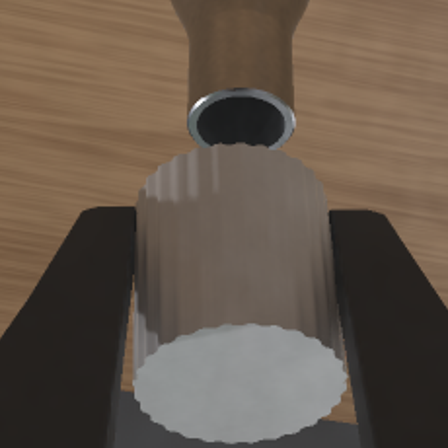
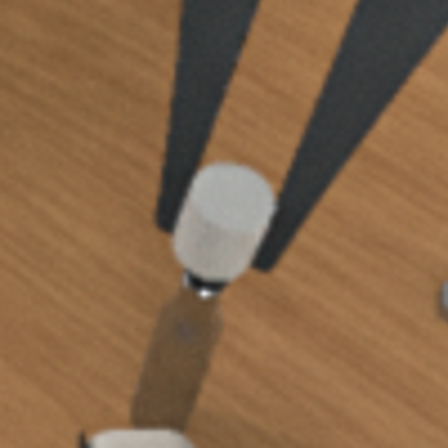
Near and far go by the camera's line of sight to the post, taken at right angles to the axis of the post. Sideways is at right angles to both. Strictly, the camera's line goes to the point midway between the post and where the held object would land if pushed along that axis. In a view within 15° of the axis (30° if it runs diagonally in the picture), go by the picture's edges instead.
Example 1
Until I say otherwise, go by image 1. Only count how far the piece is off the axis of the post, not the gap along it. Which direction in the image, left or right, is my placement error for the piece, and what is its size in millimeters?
Left, 0.9 mm
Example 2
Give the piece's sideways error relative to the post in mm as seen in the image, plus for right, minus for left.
-0.9 mm
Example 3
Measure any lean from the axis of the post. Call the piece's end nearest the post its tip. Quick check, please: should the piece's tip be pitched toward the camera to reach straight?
Yes
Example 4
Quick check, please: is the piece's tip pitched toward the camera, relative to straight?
No
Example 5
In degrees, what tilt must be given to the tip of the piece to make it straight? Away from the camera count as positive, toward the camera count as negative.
-2°
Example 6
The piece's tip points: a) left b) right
a
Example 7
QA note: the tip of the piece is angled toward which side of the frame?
Left
